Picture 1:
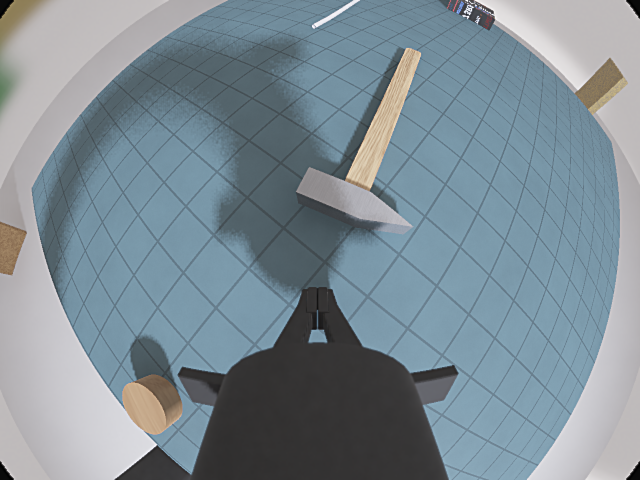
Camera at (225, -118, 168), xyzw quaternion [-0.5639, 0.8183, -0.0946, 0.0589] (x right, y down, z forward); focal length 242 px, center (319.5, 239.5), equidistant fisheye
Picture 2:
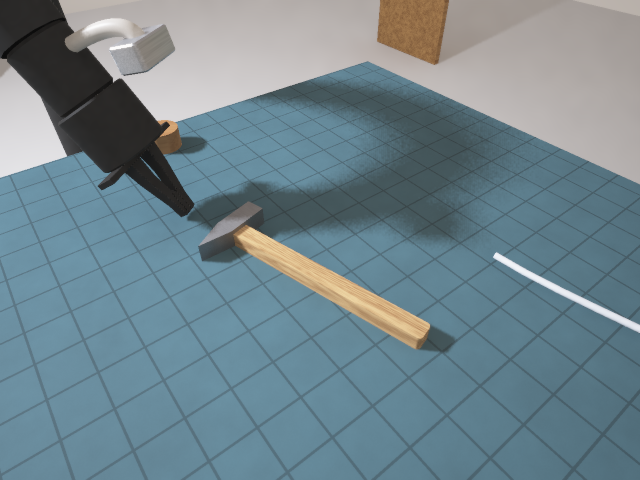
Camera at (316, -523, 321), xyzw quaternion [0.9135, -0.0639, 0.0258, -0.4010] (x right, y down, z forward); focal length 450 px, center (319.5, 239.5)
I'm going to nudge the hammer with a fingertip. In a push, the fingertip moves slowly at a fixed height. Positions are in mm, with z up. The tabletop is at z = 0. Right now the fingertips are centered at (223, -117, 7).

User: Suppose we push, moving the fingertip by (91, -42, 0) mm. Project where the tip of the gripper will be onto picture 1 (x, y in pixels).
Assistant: (326, 160)

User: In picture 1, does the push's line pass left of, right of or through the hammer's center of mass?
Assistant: Left of it

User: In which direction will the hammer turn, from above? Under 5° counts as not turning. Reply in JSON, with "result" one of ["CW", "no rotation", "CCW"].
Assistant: {"result": "CW"}

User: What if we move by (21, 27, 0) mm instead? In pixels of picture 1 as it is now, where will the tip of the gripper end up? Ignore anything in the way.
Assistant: (269, 279)

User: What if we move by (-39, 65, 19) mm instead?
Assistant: (241, 387)
